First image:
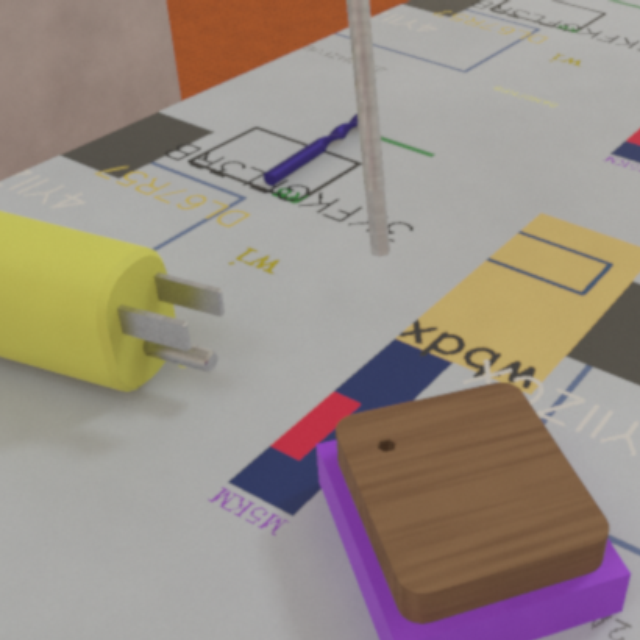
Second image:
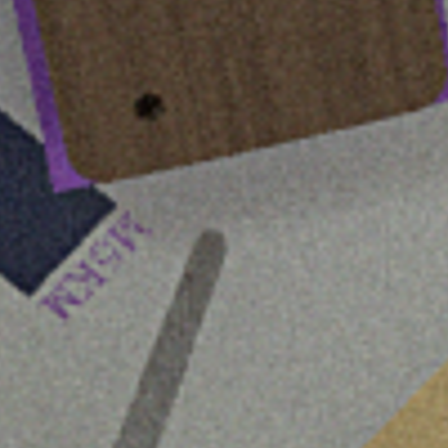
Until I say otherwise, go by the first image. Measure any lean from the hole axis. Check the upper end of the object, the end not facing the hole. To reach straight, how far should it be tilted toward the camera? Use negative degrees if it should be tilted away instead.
14°
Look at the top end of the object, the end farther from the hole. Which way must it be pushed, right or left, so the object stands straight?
Right
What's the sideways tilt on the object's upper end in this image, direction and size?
Left, 4°
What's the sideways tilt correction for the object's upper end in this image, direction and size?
Right, 4°
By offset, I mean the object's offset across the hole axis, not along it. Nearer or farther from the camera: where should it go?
farther
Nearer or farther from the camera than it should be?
nearer
